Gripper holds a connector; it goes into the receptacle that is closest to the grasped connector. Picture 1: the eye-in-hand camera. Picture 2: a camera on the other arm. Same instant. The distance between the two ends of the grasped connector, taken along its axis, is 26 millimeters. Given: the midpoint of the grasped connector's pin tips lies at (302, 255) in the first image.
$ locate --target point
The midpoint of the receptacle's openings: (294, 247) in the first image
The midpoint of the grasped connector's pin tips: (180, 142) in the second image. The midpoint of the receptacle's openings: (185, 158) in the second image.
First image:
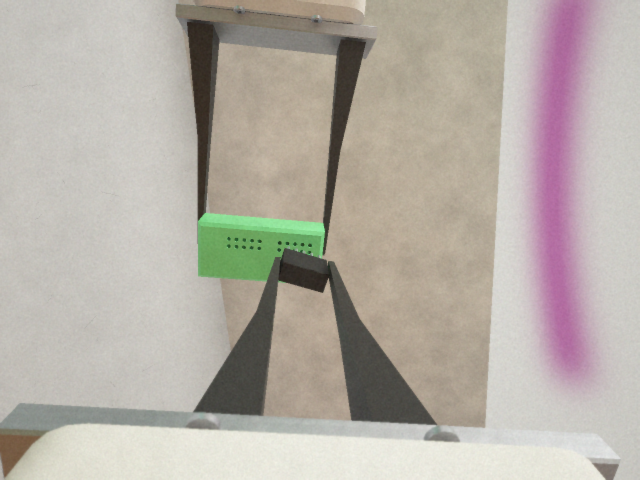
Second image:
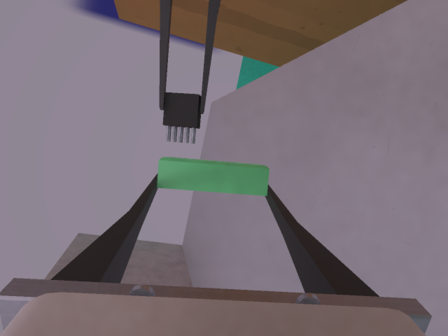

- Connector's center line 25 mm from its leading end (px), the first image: (303, 277)
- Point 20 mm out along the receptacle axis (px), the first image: (294, 264)
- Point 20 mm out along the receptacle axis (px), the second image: (188, 122)
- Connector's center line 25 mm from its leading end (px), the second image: (183, 95)
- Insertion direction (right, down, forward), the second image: [-0.08, 1.00, 0.05]
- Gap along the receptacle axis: 8.6 mm
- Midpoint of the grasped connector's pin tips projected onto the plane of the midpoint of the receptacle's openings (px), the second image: (179, 158)
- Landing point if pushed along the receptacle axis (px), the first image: (302, 248)
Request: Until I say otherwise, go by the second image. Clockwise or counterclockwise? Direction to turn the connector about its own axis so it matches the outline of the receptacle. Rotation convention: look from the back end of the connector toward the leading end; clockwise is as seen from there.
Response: Counterclockwise
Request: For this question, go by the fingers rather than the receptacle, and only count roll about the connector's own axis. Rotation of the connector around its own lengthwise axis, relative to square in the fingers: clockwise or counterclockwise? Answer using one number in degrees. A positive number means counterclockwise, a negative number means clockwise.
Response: -12
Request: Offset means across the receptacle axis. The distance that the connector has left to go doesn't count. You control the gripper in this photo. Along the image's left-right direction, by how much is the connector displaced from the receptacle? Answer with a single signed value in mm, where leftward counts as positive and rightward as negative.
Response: +3.6 mm
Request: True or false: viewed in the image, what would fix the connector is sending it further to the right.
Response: True
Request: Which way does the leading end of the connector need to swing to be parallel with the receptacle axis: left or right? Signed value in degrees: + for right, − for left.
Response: 0
